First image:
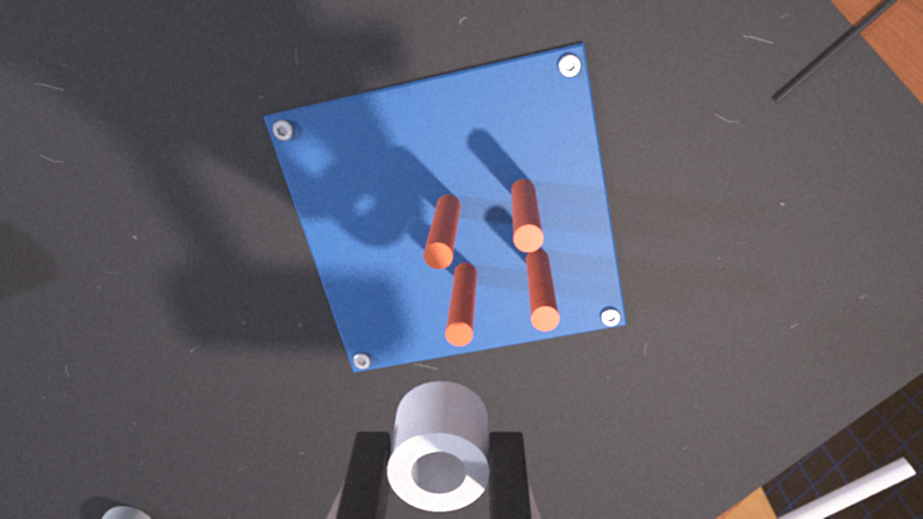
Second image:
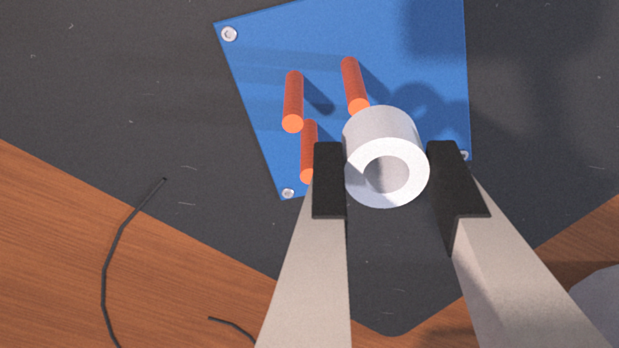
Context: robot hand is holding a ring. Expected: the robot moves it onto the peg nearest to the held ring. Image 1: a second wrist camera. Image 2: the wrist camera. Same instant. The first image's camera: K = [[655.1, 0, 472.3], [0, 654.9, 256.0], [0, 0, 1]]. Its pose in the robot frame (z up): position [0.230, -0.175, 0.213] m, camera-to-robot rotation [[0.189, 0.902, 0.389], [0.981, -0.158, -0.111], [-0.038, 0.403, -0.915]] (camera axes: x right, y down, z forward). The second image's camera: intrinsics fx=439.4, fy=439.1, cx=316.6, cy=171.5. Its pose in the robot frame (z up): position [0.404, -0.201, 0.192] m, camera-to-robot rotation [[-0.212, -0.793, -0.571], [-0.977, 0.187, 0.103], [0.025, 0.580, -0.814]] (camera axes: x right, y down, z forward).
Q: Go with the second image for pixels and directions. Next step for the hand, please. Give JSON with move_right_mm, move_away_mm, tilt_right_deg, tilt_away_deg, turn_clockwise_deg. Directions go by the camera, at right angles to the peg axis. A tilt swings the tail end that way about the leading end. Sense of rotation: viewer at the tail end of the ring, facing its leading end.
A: {"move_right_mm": -3.9, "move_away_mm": 5.0, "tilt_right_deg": 2, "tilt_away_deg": 2, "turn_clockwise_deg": 0}
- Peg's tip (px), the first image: (459, 334)
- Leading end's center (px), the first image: (442, 418)
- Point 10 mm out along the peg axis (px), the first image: (457, 352)
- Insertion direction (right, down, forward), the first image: [0.04, -0.40, 0.91]
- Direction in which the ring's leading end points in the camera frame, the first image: [0.00, -0.42, 0.91]
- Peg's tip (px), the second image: (359, 108)
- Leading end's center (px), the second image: (378, 138)
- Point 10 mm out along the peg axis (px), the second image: (361, 121)
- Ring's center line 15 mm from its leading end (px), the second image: (384, 165)
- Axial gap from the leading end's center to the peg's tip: 32.1 mm
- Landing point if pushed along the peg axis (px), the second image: (366, 93)
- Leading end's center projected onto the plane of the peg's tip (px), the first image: (450, 350)
